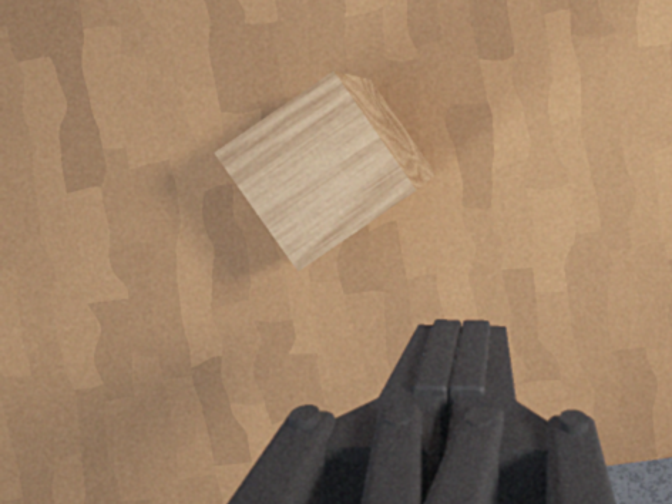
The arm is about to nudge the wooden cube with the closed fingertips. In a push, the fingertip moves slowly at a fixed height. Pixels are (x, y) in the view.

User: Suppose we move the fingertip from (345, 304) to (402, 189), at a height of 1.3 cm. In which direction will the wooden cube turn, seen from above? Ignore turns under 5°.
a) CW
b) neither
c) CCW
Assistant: c
